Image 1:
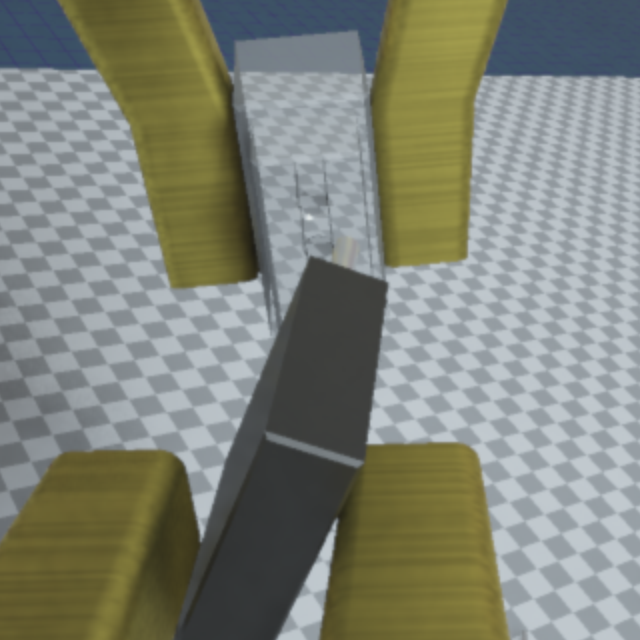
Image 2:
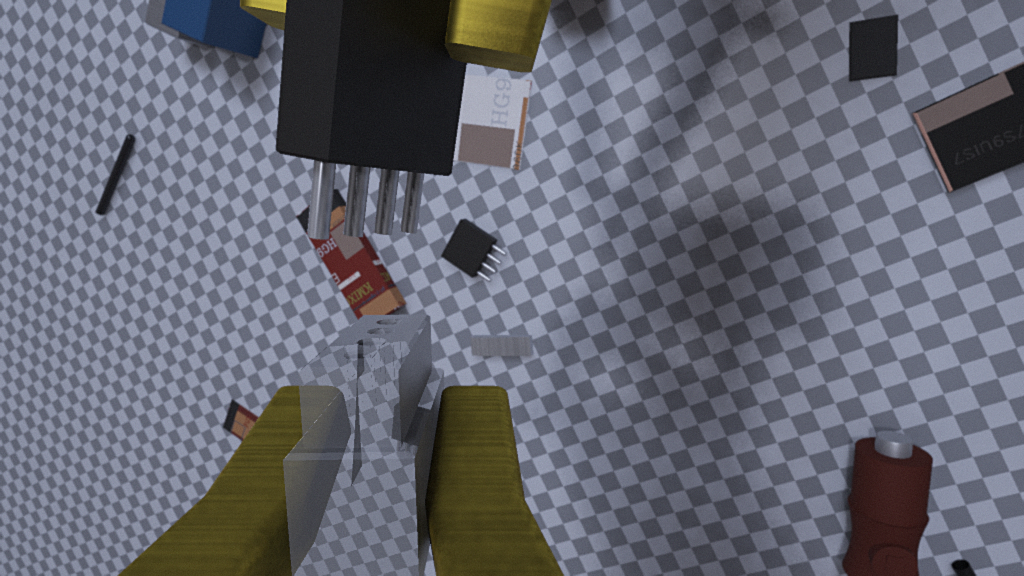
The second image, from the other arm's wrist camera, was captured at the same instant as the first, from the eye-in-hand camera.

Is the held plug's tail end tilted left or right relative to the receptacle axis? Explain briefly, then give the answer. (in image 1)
Tip at [315, 318]
20 mm back along its center line: [277, 491]
If it were straight, that would be at [328, 497]
The difference has a component of 51.1 px left
At about 15.05 px/mm, that's 51.1 / 15.05 = 3.4 mm
Its tail end leans asin(3.4 / 20) = 10° that way, so its tip points right
Final answer: left

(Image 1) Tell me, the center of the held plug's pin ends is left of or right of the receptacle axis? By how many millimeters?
0.8 mm left

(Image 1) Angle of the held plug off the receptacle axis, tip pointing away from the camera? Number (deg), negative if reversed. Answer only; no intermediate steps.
2

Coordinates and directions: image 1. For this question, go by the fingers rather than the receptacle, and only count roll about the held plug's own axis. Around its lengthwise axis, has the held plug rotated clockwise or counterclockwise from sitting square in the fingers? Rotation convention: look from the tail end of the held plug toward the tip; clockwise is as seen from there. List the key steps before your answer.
Across its tip, its midline runs from [304, 314] to [327, 322]
Square in the fingers, that would run from [303, 319] to [328, 318]
So it's rolled about 25° clockwise
Final answer: clockwise

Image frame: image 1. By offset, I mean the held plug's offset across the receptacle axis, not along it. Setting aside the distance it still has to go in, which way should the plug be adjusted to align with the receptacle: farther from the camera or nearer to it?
Farther

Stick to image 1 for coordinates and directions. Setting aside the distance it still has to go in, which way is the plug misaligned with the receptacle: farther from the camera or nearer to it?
Nearer

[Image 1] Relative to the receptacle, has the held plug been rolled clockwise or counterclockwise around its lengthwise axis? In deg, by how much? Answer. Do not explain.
25° clockwise

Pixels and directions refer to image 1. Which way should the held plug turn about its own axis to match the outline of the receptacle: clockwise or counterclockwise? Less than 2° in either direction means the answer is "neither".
counterclockwise
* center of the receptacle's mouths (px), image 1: [321, 272]
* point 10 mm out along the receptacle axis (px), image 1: [326, 338]
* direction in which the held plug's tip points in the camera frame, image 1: [-0.01, -0.50, 0.86]
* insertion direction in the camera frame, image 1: [-0.18, -0.53, 0.83]
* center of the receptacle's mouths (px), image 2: [376, 336]
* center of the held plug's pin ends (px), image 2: [368, 234]
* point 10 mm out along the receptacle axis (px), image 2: [372, 252]
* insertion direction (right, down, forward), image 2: [0.01, 0.99, 0.16]
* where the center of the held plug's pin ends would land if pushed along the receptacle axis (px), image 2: [373, 345]
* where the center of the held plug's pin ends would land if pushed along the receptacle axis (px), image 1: [310, 237]

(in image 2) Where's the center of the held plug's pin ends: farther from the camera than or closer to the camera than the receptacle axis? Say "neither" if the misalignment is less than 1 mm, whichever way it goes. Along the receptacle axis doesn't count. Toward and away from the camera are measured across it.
closer

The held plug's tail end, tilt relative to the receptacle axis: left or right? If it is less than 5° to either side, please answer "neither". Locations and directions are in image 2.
right

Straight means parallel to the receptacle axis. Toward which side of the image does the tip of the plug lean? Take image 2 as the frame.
Left
